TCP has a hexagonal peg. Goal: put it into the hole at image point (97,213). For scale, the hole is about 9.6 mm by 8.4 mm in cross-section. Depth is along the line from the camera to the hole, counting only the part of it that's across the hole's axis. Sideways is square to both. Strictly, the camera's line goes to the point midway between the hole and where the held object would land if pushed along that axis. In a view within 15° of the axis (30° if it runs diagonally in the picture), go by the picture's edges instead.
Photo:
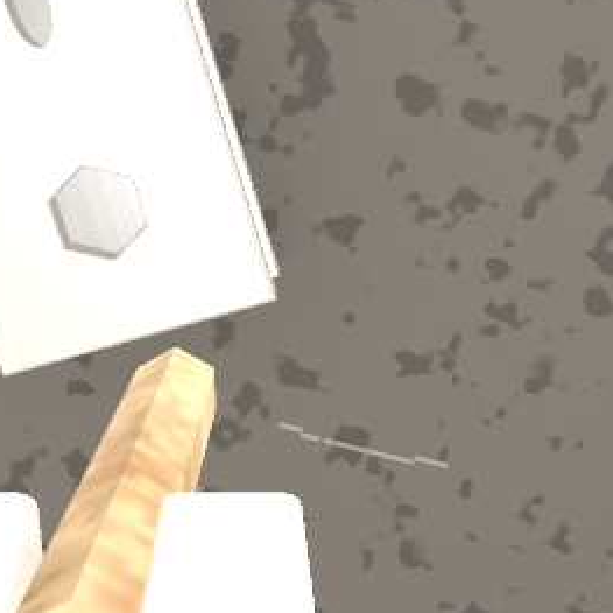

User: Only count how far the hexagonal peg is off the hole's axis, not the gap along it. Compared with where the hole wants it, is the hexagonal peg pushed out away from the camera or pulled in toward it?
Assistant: Pushed out

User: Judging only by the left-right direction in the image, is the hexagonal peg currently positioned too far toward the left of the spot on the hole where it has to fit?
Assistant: No

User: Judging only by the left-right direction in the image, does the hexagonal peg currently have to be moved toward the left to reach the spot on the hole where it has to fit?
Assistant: Yes

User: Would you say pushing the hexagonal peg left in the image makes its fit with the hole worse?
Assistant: No

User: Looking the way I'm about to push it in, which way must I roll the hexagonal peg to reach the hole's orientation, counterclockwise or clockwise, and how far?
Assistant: Counterclockwise, 16°.

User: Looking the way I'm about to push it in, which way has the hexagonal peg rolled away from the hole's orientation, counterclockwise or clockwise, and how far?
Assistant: Clockwise, 16°.
